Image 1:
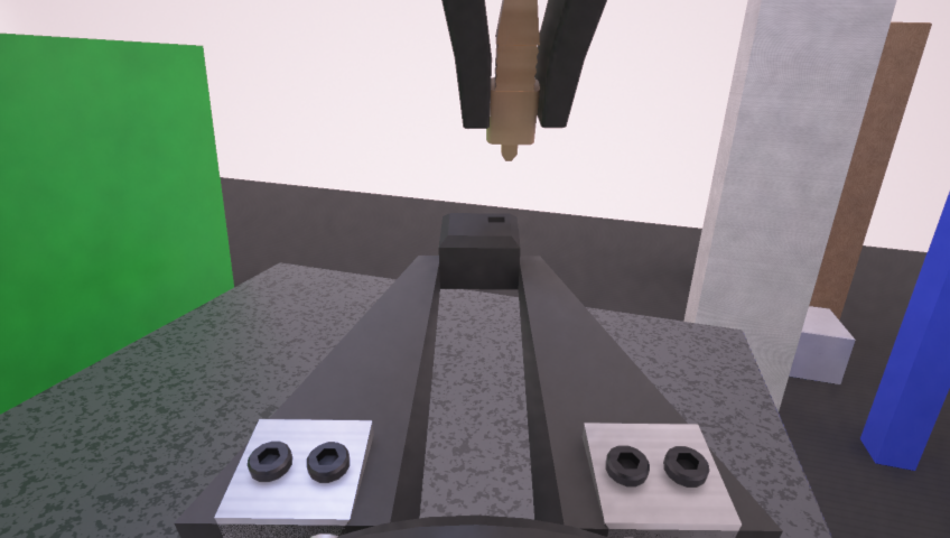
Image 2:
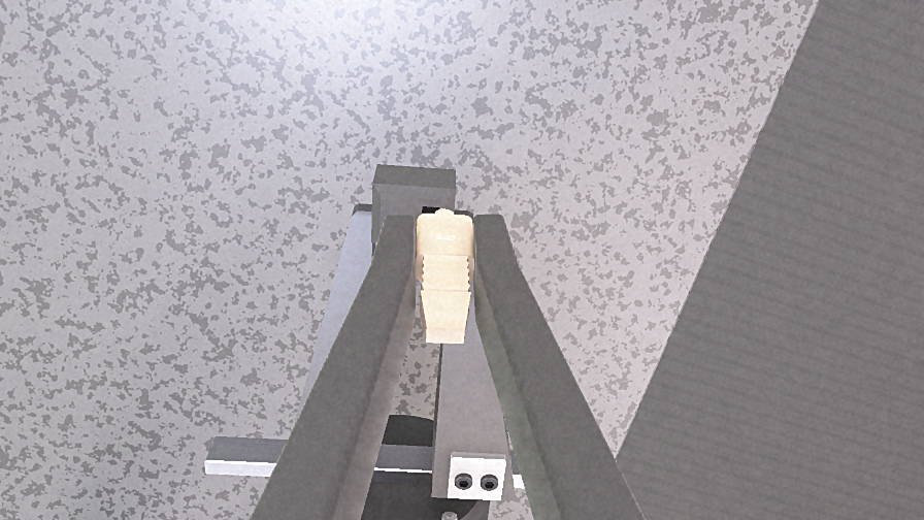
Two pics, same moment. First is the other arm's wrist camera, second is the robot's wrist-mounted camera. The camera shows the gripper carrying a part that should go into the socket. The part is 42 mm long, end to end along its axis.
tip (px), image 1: (508, 160)
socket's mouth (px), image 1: (496, 219)
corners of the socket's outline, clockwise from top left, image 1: (488, 216), (504, 217), (504, 222), (488, 222)
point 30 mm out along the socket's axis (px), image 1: (499, 113)
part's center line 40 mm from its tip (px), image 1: (519, 6)
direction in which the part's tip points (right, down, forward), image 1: [-0.02, 0.73, 0.68]
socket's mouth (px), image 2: (430, 212)
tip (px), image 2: (444, 211)
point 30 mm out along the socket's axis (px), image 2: (427, 269)
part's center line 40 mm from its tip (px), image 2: (445, 327)
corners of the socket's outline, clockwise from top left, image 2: (422, 206), (439, 207), (439, 218), (421, 217)
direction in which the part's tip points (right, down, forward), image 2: [-0.02, -0.62, 0.78]
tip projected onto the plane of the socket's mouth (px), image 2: (444, 187)
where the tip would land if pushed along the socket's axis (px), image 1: (506, 207)

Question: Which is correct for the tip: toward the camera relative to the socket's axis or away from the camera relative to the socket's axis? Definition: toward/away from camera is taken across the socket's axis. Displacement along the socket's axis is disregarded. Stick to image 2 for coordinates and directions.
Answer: toward

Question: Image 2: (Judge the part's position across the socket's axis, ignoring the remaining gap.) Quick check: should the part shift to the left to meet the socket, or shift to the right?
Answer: It should shift to the left.

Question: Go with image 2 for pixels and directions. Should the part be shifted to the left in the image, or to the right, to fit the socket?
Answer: It should be shifted to the left.

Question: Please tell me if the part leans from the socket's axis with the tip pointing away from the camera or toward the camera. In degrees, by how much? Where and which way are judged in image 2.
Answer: toward, 9°

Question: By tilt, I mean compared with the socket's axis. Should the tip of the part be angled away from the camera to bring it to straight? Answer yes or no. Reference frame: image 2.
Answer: yes

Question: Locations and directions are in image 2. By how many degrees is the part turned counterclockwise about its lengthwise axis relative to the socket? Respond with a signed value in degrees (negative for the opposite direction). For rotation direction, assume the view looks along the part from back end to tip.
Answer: 1

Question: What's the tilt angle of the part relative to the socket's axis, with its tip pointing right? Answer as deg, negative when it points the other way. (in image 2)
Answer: -1

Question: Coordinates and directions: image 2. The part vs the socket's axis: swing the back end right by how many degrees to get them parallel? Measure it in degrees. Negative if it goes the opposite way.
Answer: -1

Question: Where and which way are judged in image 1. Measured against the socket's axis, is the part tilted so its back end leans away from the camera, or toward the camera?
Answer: toward

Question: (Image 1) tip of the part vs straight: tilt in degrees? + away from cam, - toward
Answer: +9°
